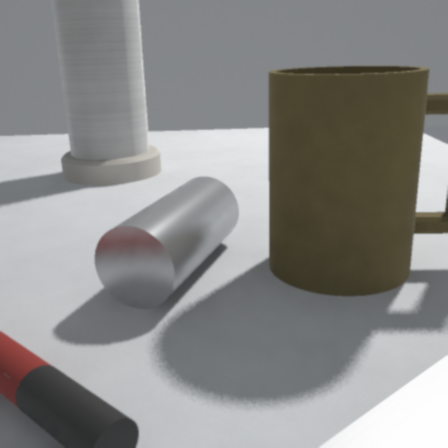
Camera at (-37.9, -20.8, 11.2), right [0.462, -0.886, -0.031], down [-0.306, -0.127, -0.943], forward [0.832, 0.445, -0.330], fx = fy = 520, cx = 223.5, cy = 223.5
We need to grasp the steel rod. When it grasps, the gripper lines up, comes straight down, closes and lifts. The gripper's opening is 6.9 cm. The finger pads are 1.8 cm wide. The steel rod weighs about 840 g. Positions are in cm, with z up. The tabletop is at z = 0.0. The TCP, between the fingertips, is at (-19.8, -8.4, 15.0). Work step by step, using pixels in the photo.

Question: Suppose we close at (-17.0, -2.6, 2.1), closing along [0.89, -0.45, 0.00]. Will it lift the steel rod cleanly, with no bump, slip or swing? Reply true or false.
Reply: Open fingertips: (48, 235) and (166, 208)
Their height above the table: 2.1 cm
Way in: a finger hits the steel rod at (183, 184).
Answer: false
